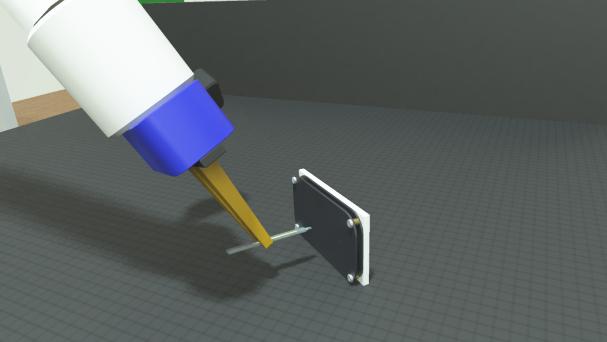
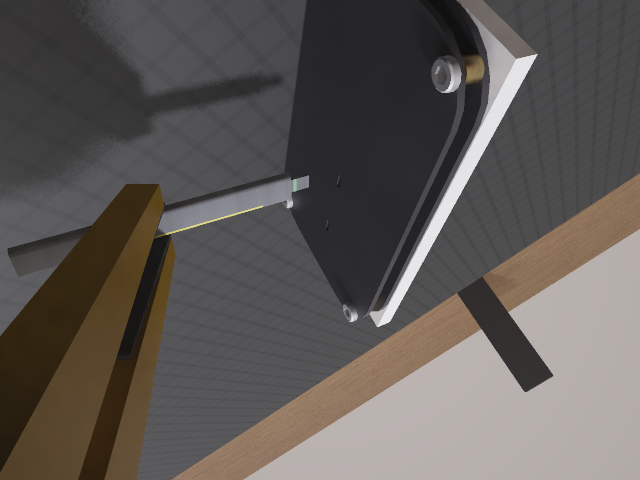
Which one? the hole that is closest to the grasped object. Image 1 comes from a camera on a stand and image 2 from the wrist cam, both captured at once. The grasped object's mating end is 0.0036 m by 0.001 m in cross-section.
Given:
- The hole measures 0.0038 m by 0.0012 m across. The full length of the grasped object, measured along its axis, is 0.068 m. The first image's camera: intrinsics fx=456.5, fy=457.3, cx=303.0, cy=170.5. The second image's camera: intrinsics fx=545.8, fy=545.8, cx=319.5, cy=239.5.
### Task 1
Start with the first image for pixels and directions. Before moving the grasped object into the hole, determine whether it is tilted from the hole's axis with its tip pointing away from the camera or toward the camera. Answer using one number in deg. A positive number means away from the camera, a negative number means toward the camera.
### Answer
0
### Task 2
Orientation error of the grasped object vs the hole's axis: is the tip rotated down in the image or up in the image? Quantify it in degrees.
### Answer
0°
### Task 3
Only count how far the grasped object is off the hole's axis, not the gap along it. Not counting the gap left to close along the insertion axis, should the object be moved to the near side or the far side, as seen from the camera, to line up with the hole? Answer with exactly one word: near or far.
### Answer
near
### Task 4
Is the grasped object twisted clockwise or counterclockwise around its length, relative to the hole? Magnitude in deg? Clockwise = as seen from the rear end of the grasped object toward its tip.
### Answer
Can't tell exactly from this view: somewhere between 5° counterclockwise and 38° counterclockwise. I'd look again from closer, or from another side.
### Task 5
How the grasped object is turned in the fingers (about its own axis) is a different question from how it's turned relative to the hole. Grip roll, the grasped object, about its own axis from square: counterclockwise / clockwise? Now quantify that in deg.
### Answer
Can't tell exactly from this view: probably between 20° clockwise and 13° counterclockwise. A closer look or another angle would help.
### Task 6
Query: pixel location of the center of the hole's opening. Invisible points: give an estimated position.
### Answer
[326, 228]
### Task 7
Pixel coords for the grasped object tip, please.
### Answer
[310, 227]
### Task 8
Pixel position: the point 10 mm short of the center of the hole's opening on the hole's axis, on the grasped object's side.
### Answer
[315, 232]
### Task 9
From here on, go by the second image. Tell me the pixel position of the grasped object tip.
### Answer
[308, 180]
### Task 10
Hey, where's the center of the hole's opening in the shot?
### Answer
[339, 182]
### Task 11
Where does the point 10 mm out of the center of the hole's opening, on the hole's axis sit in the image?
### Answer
[305, 191]
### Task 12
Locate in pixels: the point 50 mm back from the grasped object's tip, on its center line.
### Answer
[102, 238]
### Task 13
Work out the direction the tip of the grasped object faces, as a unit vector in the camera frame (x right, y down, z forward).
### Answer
[0.89, -0.29, 0.36]
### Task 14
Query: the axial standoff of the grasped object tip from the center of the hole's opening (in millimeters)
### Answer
10.7 mm
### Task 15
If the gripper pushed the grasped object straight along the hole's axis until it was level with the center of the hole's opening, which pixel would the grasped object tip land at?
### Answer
[345, 169]
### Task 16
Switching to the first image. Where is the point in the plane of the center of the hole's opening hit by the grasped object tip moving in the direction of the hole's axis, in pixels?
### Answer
[322, 224]
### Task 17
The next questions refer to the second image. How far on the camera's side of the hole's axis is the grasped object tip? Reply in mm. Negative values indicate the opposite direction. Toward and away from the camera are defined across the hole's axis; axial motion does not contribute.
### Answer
5.7
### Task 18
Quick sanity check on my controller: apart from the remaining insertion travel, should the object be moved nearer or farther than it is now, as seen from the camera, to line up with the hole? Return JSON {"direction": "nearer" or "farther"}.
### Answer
{"direction": "farther"}
